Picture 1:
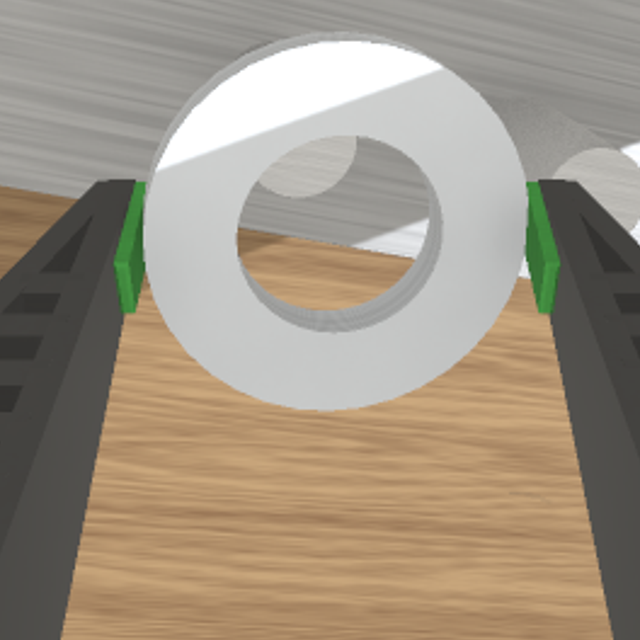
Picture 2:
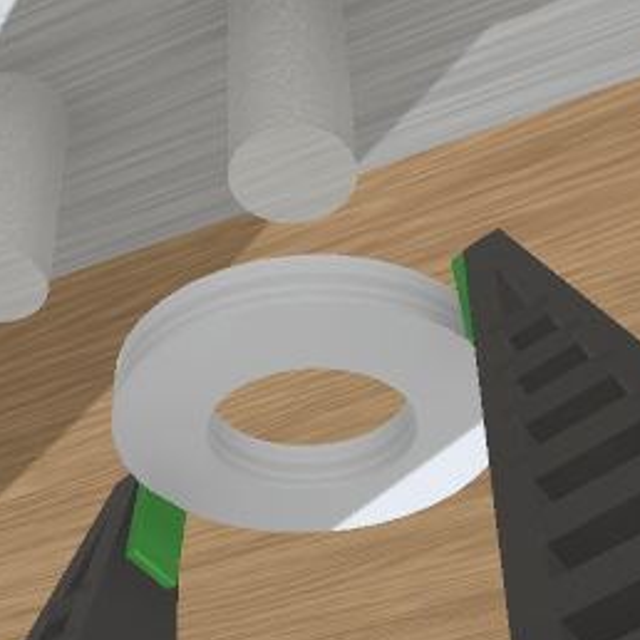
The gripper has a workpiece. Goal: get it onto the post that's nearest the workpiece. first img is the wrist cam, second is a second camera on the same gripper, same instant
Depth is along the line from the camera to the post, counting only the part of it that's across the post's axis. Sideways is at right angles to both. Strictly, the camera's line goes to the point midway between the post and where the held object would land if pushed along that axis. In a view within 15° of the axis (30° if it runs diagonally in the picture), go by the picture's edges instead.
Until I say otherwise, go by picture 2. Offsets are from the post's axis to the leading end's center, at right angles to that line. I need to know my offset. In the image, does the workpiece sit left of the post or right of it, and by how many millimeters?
Right of it, 0.9 mm

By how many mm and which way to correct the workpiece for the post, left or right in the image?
0.9 mm left

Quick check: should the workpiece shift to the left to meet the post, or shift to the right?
It should shift to the left.
